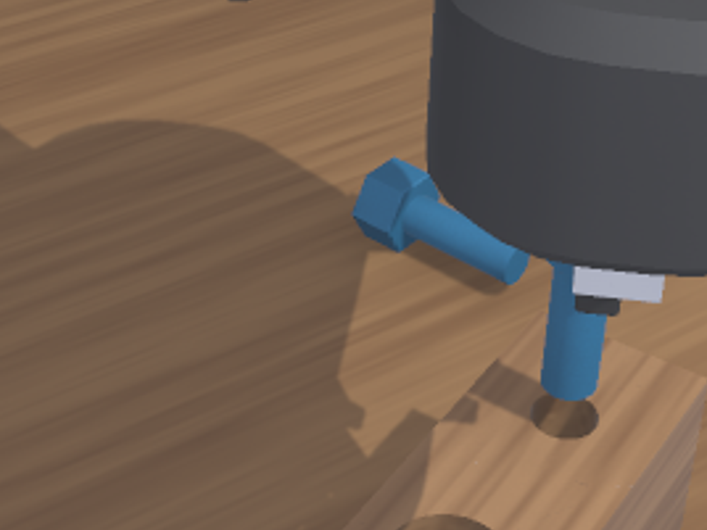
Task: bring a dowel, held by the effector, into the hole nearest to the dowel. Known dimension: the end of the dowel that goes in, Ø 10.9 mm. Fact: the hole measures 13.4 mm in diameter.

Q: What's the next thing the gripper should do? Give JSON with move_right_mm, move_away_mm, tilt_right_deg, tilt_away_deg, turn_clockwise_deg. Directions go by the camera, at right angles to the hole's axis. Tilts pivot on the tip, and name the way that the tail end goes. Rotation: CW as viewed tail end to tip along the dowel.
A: {"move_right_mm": 0.0, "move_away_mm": 0.0, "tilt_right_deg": 0, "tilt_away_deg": 0, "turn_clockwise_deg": 0}
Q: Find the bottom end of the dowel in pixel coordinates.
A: [568, 381]
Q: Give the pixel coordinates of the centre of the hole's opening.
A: [564, 415]
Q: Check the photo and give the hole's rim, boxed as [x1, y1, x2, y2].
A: [530, 392, 598, 439]
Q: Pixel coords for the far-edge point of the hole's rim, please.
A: [567, 392]
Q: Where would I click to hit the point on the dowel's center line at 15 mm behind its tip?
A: [576, 320]
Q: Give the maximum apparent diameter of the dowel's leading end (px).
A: 57 px
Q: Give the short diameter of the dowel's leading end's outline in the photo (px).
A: 37 px
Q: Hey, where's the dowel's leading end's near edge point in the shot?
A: [566, 400]
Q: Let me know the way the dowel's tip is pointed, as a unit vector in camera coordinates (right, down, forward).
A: [-0.07, 0.83, 0.55]
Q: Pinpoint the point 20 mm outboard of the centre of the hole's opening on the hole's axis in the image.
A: [574, 335]
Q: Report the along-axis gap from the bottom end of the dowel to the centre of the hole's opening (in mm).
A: 8.7 mm
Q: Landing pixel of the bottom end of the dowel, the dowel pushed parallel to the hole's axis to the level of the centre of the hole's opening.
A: [564, 415]
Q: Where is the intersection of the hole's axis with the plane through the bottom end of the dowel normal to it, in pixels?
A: [568, 381]
